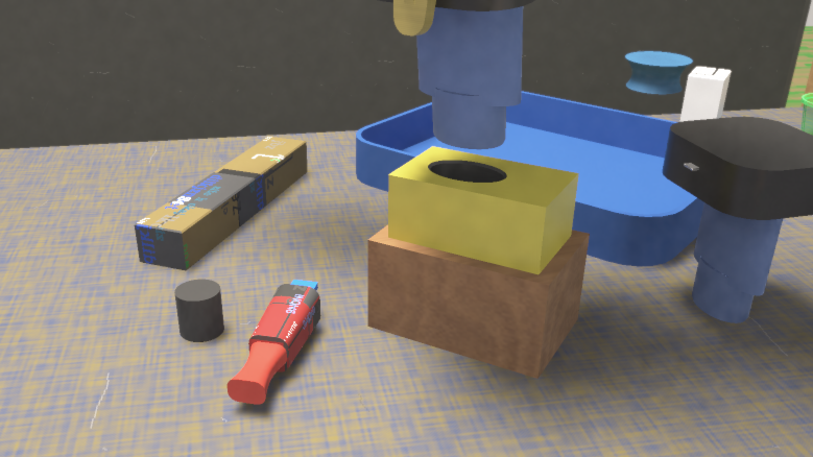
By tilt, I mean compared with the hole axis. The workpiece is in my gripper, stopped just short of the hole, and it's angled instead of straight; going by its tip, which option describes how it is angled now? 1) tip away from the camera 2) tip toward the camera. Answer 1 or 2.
1

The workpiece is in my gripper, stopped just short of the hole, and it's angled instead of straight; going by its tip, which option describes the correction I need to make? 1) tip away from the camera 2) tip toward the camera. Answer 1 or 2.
2

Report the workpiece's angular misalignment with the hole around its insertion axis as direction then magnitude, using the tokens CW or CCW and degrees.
CW 6.6

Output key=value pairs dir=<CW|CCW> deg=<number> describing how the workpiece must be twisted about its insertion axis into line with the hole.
dir=CCW deg=6.6

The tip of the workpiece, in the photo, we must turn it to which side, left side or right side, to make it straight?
left

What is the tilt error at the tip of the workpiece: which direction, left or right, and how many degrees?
Right, 3.9°
